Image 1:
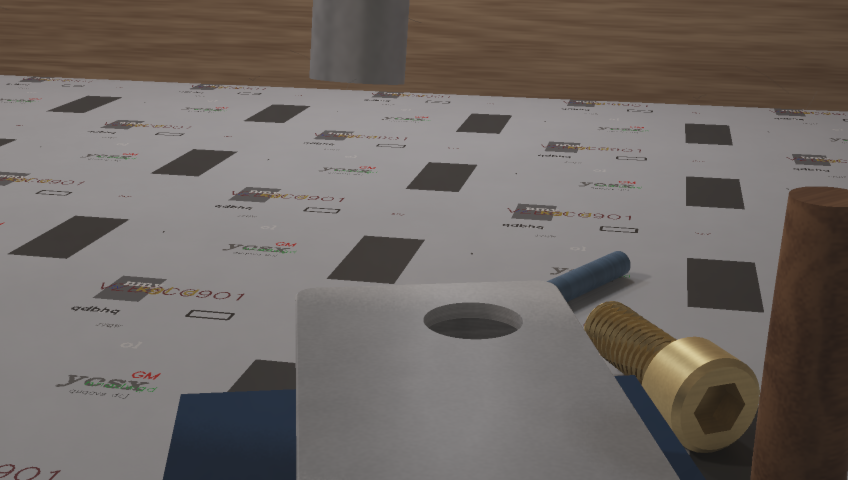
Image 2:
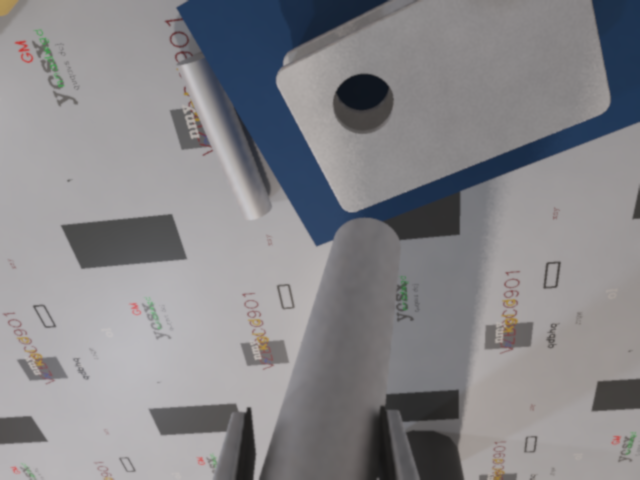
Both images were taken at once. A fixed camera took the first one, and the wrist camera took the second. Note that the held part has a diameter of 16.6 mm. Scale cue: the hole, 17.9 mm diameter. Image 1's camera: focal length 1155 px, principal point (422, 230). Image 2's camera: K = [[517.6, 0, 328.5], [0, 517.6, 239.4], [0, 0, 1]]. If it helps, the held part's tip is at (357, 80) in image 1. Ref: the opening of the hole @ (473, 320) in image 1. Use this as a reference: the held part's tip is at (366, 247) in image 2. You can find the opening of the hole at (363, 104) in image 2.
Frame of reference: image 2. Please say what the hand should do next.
Swing the held part's rear end 8 degrees right, pivoting on its tip. Move the held part 1.3 mm right and 21.7 mm closer to the camera. Then push it straight in.
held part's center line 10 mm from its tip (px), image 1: (360, 22)
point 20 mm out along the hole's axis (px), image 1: (475, 213)
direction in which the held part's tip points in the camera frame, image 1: [-0.06, 0.98, 0.18]
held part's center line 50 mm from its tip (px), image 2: (333, 410)
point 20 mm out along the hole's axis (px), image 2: (365, 129)
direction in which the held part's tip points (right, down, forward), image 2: [0.17, -0.52, 0.84]
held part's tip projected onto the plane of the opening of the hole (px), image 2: (362, 173)
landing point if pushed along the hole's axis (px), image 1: (360, 306)
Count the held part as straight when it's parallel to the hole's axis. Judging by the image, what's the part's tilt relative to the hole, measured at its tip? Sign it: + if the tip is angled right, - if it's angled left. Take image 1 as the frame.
-4°
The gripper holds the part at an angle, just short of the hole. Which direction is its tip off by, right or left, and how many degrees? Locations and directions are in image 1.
Left, 4 degrees
